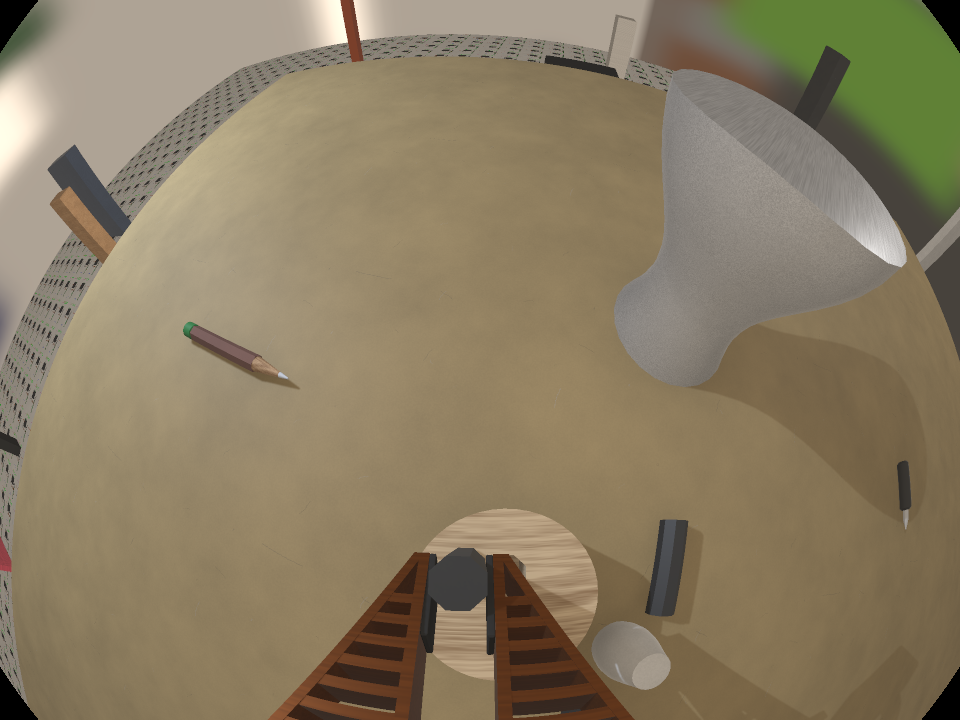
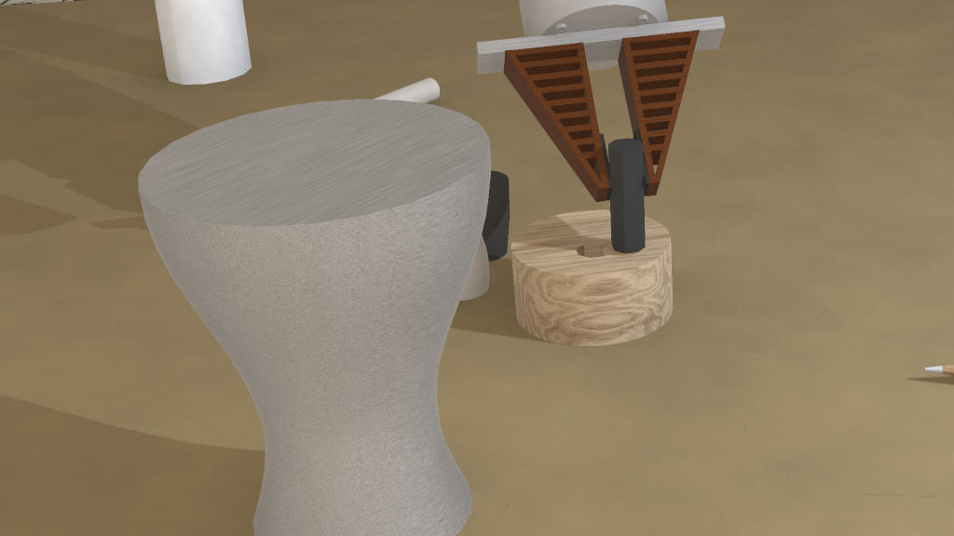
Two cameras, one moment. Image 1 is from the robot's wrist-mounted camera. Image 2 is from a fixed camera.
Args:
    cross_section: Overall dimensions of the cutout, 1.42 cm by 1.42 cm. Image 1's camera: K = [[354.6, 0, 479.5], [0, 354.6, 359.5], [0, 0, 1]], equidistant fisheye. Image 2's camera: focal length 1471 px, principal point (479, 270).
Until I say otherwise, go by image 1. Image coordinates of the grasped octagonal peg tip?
(465, 565)
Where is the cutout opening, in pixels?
(505, 574)
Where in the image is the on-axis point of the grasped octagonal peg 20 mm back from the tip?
(462, 572)
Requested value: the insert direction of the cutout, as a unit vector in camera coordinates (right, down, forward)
[-0.01, 0.43, 0.90]
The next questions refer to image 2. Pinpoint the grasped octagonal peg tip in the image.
(628, 246)
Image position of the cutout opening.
(594, 250)
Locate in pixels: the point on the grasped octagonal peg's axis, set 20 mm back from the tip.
(627, 201)
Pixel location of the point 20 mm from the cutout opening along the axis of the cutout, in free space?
(591, 205)
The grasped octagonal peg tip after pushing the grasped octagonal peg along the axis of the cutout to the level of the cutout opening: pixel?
(628, 249)
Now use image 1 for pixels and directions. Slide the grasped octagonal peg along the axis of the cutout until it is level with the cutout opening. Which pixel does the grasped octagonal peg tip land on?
(465, 565)
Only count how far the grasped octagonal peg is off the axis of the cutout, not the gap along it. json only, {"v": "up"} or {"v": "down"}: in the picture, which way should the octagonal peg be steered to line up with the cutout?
{"v": "down"}
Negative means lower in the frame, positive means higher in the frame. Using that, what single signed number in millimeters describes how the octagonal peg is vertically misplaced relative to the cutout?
+3.6 mm
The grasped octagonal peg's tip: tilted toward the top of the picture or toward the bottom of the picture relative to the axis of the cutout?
down
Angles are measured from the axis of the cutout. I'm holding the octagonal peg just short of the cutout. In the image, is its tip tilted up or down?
Down
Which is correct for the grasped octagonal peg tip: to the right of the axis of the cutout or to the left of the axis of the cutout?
left
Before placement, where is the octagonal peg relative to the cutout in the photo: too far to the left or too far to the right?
It's too far to the left.
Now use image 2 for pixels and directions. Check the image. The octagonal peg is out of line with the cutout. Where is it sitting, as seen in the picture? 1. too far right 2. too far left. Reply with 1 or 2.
1
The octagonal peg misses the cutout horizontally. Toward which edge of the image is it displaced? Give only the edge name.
right
